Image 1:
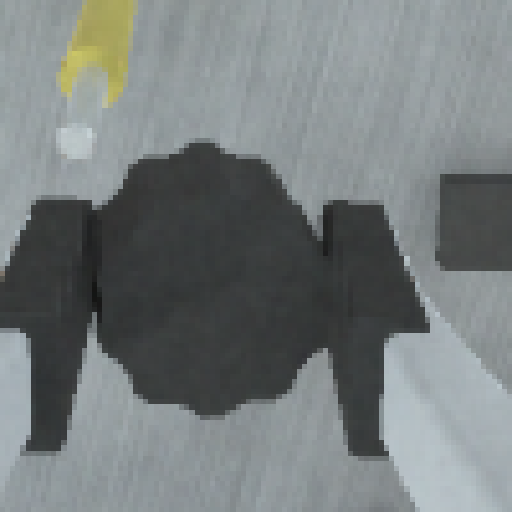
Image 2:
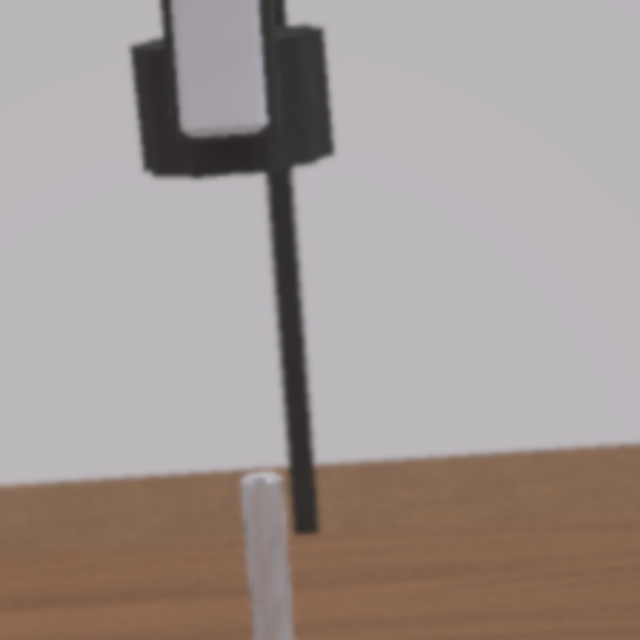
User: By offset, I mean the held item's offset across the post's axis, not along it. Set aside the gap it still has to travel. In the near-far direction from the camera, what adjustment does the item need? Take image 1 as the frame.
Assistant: Move it farther from the camera.

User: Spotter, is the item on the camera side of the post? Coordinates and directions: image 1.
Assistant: Yes

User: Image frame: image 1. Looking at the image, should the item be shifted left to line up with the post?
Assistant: Yes

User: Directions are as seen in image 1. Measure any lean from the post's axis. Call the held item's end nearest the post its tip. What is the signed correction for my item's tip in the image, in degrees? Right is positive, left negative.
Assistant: 5°

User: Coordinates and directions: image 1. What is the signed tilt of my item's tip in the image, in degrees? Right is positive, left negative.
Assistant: -5°

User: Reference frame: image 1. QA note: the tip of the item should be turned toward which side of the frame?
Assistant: Right
